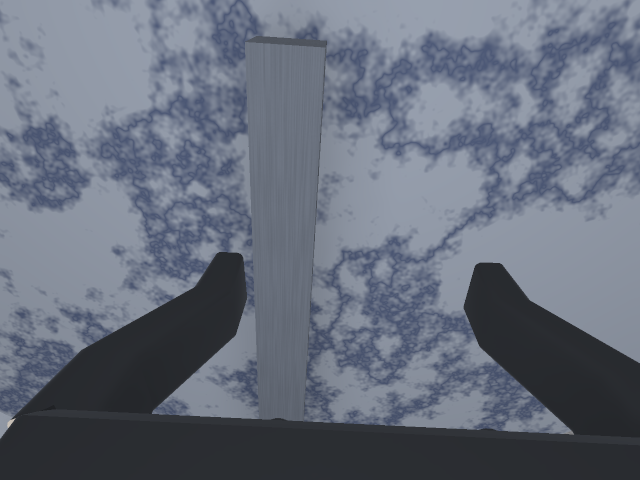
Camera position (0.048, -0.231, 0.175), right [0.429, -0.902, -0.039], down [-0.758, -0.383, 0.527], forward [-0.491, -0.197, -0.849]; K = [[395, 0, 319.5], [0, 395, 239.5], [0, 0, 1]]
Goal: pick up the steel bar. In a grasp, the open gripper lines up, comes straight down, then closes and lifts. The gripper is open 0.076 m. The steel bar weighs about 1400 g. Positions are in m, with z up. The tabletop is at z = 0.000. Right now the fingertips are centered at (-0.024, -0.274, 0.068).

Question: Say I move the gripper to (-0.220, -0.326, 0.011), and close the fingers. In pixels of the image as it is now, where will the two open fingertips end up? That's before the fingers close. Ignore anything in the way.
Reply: (237, 445) and (340, 450)

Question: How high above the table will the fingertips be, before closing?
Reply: 0.011 m

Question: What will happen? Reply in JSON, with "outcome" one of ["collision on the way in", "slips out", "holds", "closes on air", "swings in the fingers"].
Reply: {"outcome": "swings in the fingers"}

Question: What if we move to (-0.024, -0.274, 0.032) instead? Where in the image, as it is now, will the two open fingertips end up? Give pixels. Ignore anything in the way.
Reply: (262, 225) and (444, 232)

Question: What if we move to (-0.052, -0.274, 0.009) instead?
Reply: (250, 245) and (400, 251)

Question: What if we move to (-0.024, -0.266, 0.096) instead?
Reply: (198, 328) and (472, 340)

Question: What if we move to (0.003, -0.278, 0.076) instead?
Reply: (281, 235) and (541, 245)

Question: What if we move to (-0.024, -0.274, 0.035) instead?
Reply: (261, 229) and (445, 236)

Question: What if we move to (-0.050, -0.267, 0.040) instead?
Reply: (222, 276) and (398, 283)
